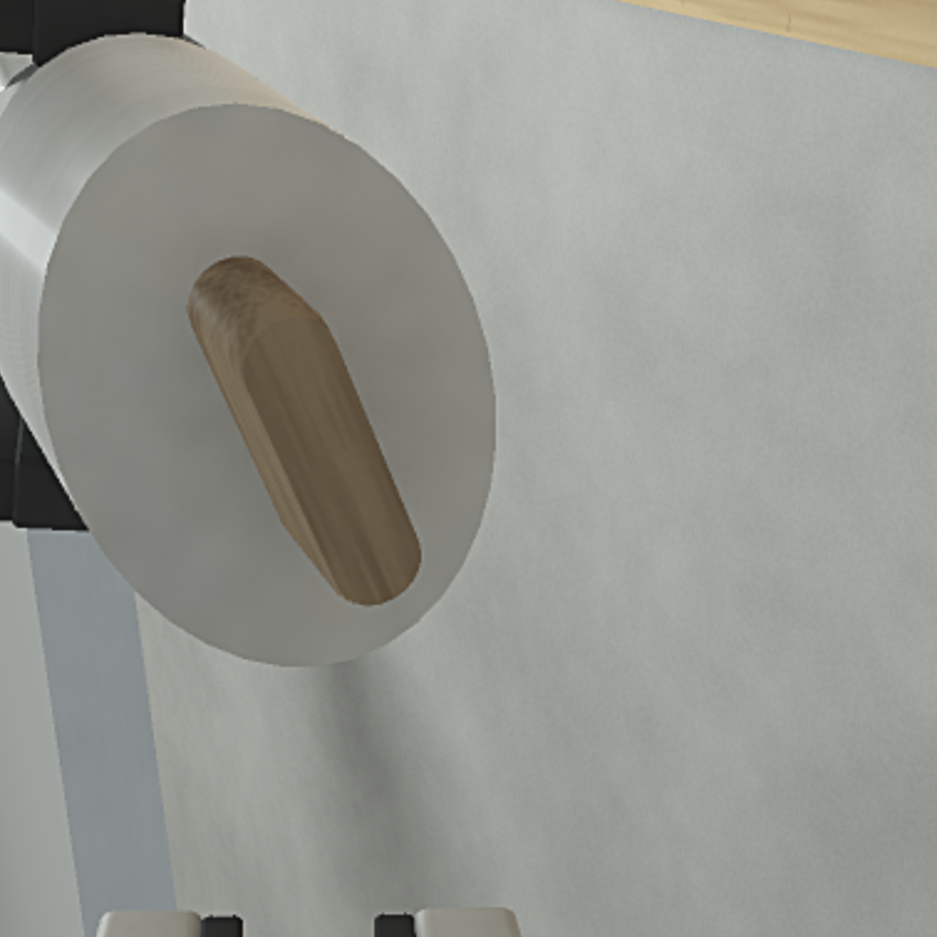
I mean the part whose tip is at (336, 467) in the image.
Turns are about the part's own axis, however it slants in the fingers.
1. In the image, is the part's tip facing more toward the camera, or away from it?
toward

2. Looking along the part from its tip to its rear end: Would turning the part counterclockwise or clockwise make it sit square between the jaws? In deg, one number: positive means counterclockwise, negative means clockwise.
-26.7

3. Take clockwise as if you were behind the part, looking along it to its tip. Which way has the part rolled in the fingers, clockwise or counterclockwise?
clockwise

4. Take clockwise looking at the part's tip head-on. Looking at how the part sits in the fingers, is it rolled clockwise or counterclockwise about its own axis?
counterclockwise
